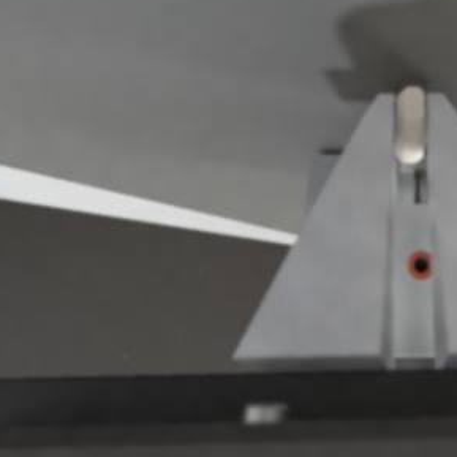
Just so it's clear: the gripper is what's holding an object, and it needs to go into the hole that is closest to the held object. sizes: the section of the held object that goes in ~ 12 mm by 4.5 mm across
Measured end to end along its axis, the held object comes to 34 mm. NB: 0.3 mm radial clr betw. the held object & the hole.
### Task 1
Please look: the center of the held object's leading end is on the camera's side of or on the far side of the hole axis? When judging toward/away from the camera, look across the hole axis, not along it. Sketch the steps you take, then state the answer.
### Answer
Tip at (407, 154), hole at (420, 185)
Gap along the axis ≈ 11.2 mm
Pushed straight in, it lands at (408, 166)
Its miss has a component of 19.1 px away from the camera
Scale that way ≈ 2.75 px/mm
Offset = 19.1 / 2.75 = 6.9 mm
So: Far side
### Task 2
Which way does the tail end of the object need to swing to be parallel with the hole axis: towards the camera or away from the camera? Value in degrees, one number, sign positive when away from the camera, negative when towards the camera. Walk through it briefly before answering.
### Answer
Tip at (407, 154)
30 mm back along its center line: (412, 110)
If it were straight, that would be at (405, 109)
The difference has a component of 1.3 px towards the camera
At about 3.41 px/mm, that's 1.3 / 3.41 = 0.4 mm
Its tail end leans asin(0.4 / 30) = 1° that way, so its tip points away from the camera
So: 1
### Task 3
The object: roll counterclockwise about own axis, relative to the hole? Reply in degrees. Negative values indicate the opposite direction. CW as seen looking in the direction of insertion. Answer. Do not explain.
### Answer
1
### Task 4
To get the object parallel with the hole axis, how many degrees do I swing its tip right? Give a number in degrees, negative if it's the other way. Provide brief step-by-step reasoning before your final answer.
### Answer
Tip at (407, 154)
30 mm back along its center line: (412, 110)
If it were straight, that would be at (405, 109)
The difference has a component of 7.1 px right
At about 3.92 px/mm, that's 7.1 / 3.92 = 1.8 mm
Its tail end leans asin(1.8 / 30) = 3° that way, so its tip points left
So: 3
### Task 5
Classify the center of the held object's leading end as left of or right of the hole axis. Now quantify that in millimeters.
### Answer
4.2 mm left
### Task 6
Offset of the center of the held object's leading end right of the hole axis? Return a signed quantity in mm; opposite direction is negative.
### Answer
-4.2
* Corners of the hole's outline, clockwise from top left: (413, 168), (427, 168), (428, 204), (413, 204)
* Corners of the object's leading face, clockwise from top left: (400, 138), (414, 138), (414, 172), (400, 172)
